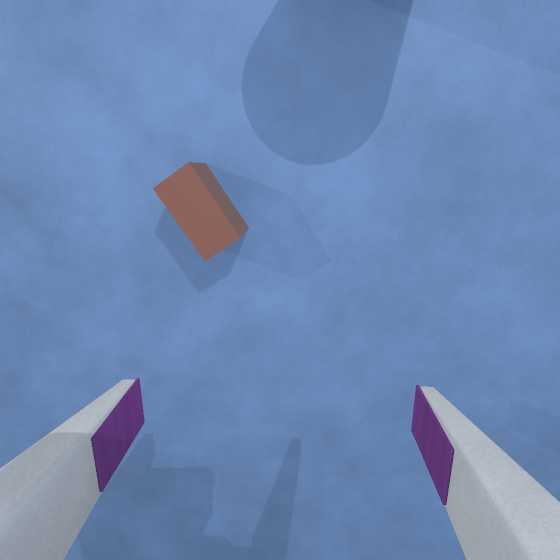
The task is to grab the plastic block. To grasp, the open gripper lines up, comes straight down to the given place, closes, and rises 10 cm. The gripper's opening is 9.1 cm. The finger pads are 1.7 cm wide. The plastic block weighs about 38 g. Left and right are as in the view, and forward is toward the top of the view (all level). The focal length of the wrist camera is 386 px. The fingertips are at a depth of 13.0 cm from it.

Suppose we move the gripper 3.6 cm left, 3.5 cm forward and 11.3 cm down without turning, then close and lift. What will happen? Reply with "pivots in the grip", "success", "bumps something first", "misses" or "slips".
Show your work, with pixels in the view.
Open fingertips: (151, 239) and (302, 240)
Their height above the table: 1.7 cm
Way in: clear.
The fingers overlap it by 2.0 cm from their tips.
Width at the pads: 3.1 cm
Once gripped, the pads press on it about 15° from head-on.
Weight: about 38 g
Center of mass: (205, 209), 1.9 cm horizontally from the middle of where it's gripped
The pads can hold that.
Answer: success

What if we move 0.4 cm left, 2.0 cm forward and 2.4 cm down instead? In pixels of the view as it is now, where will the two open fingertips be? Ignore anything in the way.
(152, 319) and (390, 323)

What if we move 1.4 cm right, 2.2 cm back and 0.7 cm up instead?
(181, 471) and (456, 480)
